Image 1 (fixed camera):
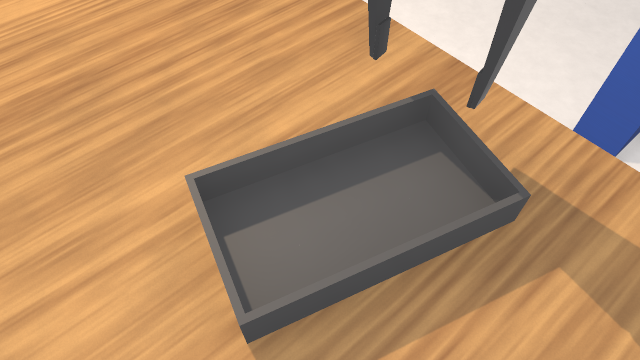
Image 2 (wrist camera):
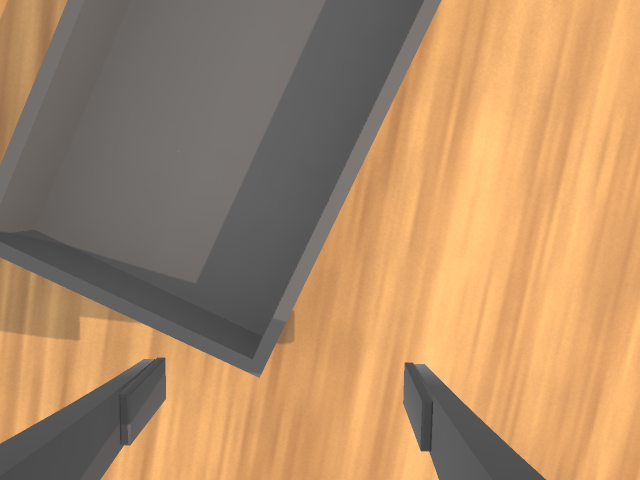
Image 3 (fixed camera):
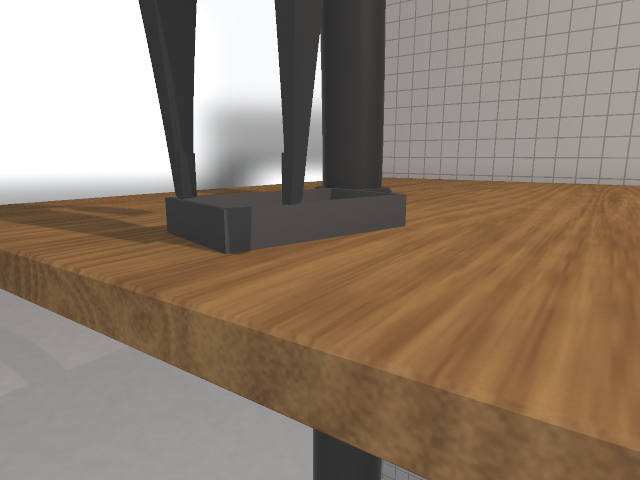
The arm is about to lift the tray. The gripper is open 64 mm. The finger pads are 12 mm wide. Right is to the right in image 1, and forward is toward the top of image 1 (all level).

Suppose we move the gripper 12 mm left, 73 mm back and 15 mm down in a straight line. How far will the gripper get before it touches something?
About 25 mm
